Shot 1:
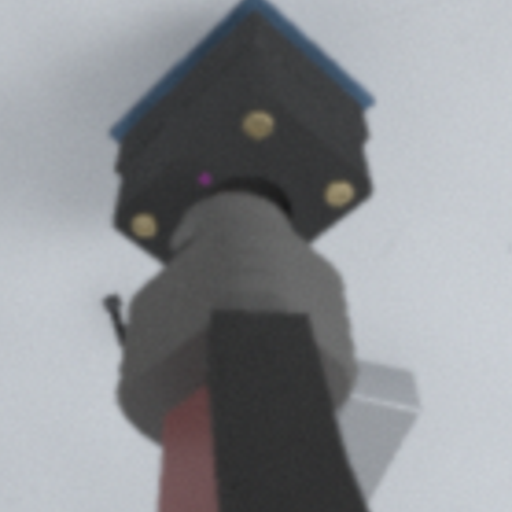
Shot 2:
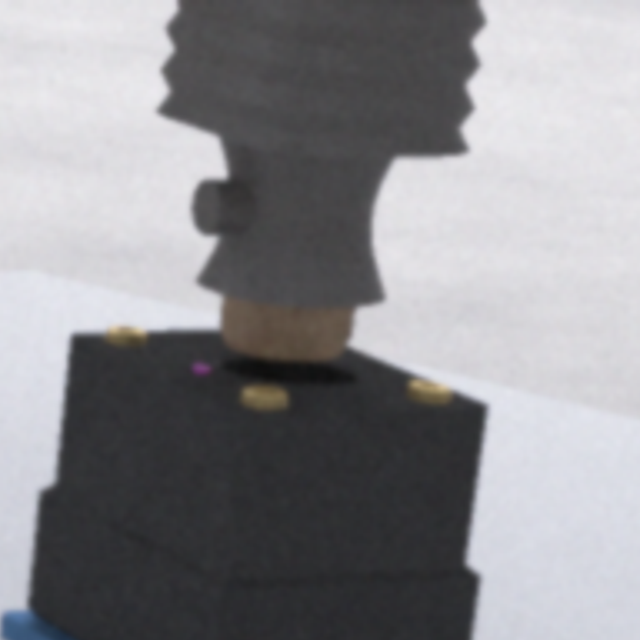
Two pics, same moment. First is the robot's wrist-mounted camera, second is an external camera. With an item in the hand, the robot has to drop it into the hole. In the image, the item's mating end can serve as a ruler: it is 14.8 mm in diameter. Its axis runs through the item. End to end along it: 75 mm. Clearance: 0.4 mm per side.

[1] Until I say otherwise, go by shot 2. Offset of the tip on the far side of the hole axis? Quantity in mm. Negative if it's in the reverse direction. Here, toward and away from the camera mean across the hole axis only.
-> -2
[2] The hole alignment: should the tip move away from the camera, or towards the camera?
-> Away
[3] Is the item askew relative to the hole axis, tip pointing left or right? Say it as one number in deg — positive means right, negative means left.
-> 0.0
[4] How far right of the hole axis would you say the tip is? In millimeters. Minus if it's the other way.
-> -1
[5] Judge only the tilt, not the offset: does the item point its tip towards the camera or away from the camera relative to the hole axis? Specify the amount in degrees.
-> 0.0°
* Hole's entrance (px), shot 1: (247, 212)
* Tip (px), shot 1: (234, 219)
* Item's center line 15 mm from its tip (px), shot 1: (234, 269)
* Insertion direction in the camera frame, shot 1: [0.08, -0.53, 0.85]
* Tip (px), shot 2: (283, 347)
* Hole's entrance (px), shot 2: (288, 368)
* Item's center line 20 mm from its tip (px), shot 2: (305, 168)
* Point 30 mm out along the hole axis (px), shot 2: (322, 100)
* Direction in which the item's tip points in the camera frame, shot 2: [-0.05, 0.94, 0.35]
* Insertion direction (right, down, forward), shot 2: [-0.05, 0.94, 0.35]
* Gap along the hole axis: 3 mm
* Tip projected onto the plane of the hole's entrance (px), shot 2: (280, 371)
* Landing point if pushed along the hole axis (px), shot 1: (234, 211)
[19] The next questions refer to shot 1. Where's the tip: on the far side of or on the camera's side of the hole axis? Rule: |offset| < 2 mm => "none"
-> none
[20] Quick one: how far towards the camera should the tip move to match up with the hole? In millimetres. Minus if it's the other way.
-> 0
